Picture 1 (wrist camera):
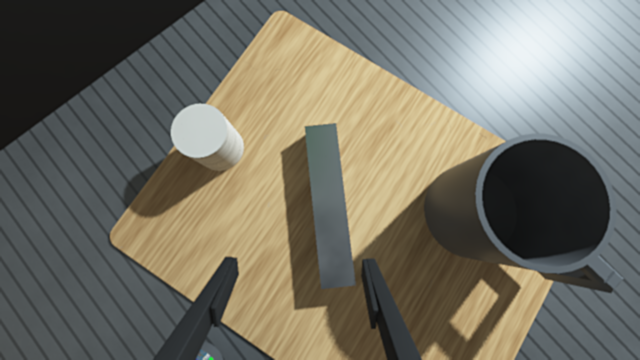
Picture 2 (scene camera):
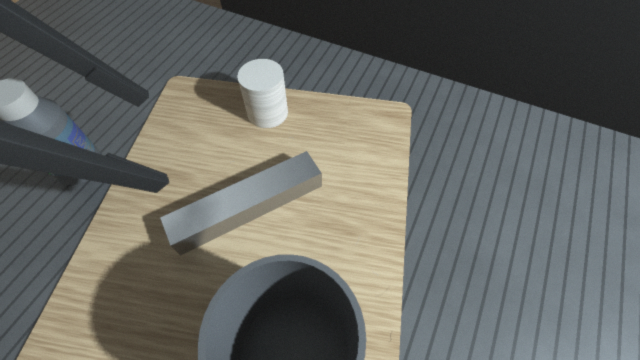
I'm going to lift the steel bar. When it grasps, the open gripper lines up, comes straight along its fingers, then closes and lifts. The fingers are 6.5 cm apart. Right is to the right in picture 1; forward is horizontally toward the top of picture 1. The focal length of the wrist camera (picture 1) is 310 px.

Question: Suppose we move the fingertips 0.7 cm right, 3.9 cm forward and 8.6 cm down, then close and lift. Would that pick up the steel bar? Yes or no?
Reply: Yes
